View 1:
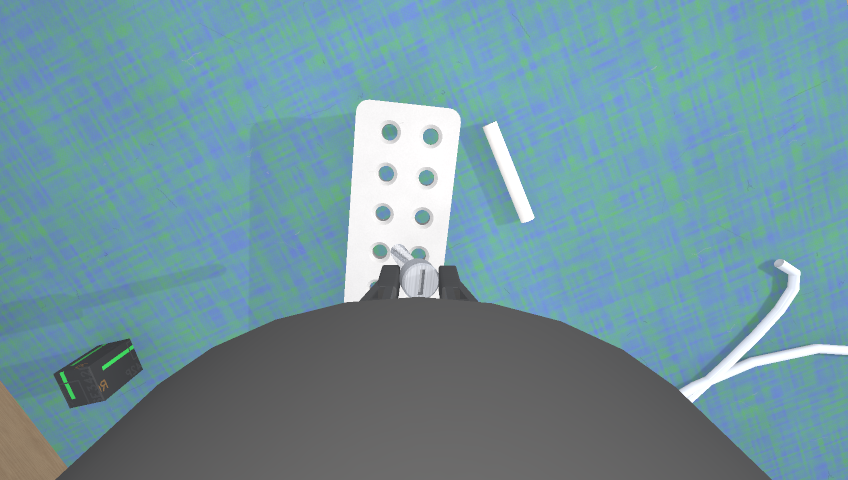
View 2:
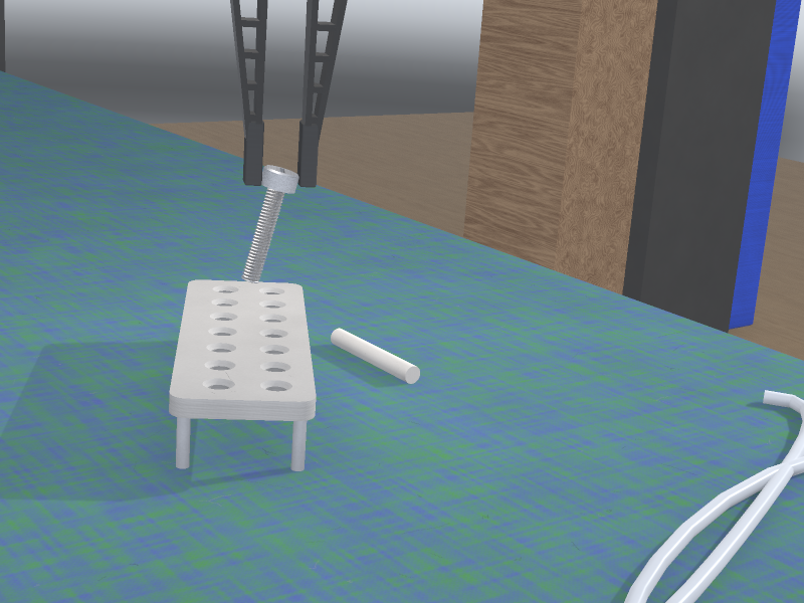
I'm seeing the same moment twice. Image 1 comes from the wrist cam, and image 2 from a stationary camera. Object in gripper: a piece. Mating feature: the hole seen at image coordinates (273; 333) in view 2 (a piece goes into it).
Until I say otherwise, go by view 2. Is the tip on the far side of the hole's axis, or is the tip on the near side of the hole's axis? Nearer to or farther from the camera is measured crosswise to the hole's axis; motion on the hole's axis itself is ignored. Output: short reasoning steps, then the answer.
View 2: tip at (250, 280), hole at (273, 333)
View 1: tip at (398, 251), hole at (418, 256)
Let g be the gap along the axis, d the offset away from view 2's camera, and s the offset to the right in view 2
s ≈ -10.9 mm
In view 2 it looks 21.9 mm out along the axis: 0.95 g + 0.31 d = 21.9
In view 1 it looks -2.4 mm out along the axis: 0.27 g - 0.96 d + 0.1 s = -2.4
Solving: g = 20.7 mm, d = 7.2 mm
So: far side
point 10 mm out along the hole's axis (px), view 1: (418, 261)
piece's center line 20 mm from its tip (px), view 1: (406, 262)
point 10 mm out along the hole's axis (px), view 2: (274, 310)
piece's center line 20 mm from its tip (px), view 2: (263, 235)
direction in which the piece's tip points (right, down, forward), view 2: [-0.30, 0.93, 0.22]
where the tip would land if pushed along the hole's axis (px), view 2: (248, 327)
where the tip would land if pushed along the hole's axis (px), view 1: (400, 241)
